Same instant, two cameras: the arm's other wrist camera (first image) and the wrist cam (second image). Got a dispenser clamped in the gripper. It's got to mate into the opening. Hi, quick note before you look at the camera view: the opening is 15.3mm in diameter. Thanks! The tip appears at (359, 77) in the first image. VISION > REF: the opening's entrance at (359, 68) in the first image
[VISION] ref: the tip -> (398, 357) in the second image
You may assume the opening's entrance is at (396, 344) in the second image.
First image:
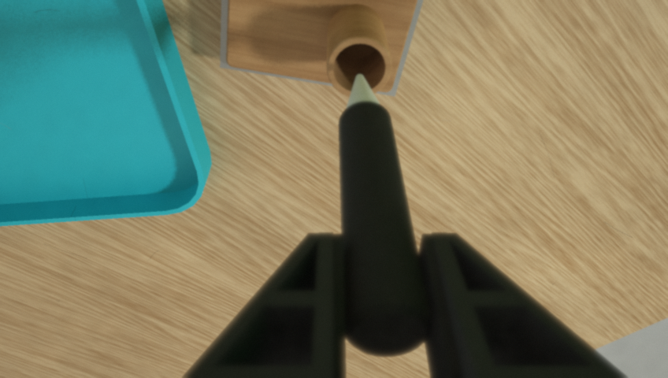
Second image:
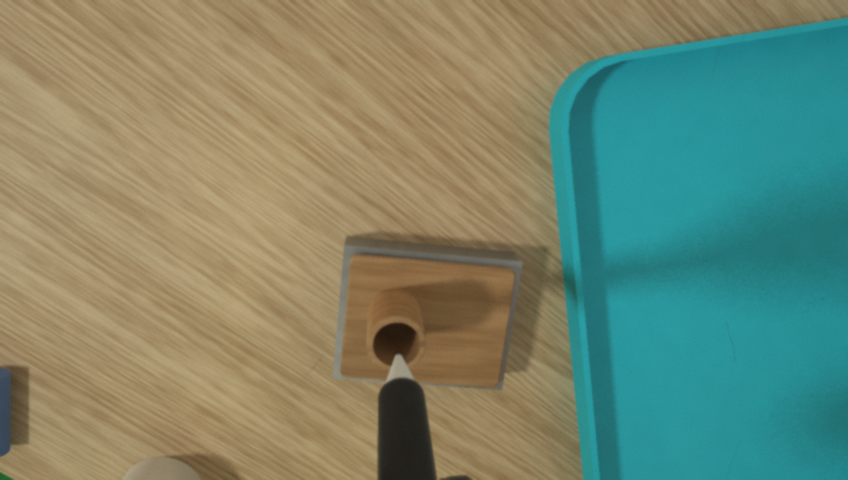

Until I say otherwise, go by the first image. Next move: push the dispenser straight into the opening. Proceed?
Yes. It's lined up and straight, so slide it straight in.
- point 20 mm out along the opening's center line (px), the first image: (362, 102)
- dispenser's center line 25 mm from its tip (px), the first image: (364, 124)
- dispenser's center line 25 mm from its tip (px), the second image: (401, 398)
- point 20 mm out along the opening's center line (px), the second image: (399, 373)
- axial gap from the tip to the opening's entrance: 7.6 mm
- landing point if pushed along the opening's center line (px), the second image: (397, 347)
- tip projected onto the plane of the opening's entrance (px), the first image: (358, 65)
